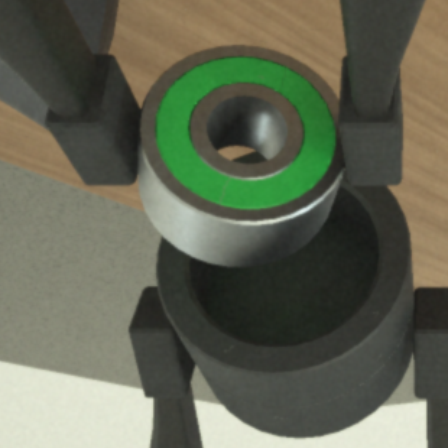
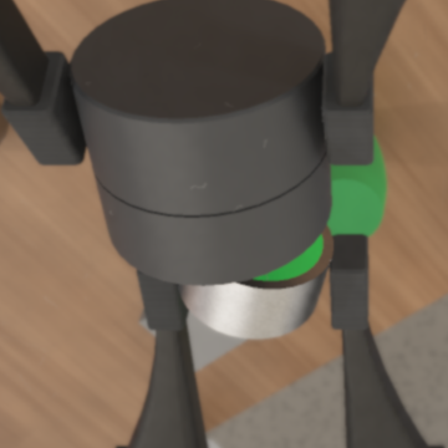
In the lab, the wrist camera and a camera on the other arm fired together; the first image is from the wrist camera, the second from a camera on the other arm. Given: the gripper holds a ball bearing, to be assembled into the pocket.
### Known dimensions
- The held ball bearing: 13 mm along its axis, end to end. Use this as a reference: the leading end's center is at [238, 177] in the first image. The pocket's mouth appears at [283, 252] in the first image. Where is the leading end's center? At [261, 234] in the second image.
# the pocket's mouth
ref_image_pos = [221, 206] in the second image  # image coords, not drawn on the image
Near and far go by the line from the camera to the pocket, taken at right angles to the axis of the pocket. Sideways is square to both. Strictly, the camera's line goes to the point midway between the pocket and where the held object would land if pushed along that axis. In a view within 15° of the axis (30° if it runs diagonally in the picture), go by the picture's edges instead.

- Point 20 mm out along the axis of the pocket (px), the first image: [263, 184]
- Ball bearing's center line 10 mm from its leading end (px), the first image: [245, 141]
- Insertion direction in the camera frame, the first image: [0.01, 0.52, 0.85]
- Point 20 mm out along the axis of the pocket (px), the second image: [233, 288]
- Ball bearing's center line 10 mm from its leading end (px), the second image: [252, 272]
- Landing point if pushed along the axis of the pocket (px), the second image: [256, 185]
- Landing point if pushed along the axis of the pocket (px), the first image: [252, 217]
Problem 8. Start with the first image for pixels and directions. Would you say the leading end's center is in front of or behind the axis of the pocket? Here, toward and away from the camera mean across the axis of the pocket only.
Behind
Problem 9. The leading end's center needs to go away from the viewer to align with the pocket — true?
No
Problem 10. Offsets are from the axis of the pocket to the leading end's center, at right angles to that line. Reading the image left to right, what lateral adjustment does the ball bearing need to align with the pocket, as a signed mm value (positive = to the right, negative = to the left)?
+2.9 mm
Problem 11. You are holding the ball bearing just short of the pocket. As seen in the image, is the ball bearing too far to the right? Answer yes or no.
No
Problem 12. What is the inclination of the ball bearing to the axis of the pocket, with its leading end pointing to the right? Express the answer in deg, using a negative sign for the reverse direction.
-13
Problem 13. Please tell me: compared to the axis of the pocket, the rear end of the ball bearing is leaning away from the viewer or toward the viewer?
Toward
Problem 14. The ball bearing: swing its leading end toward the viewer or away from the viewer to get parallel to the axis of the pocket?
Toward
